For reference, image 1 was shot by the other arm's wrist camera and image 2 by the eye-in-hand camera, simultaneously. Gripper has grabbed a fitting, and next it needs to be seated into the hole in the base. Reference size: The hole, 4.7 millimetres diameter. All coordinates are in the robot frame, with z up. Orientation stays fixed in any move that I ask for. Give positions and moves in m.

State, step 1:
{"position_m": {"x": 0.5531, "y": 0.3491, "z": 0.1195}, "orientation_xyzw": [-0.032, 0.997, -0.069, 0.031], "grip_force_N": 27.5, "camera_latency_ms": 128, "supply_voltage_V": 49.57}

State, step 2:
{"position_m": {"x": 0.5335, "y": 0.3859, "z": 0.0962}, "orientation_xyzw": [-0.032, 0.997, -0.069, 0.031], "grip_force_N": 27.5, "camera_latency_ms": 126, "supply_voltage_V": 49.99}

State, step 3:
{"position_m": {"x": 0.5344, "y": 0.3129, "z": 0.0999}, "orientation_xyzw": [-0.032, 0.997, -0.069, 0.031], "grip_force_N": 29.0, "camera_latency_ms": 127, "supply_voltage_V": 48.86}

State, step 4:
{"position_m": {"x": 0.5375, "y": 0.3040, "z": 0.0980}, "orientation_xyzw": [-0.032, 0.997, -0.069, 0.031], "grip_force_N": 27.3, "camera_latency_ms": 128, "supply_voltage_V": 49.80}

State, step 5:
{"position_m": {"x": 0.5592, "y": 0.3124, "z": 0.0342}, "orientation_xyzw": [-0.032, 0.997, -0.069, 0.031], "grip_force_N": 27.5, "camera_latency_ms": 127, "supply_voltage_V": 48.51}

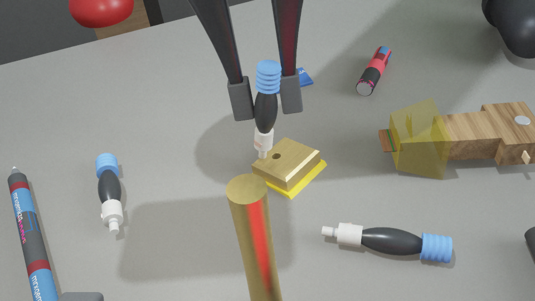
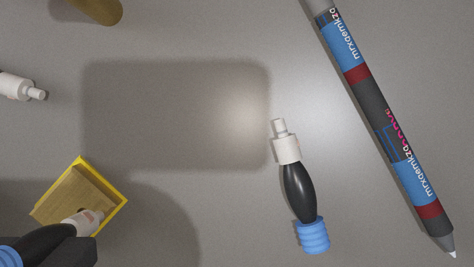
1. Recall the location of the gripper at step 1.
{"x": 0.5531, "y": 0.3491, "z": 0.1195}

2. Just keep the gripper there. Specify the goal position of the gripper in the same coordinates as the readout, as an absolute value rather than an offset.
{"x": 0.5592, "y": 0.3124, "z": 0.0342}
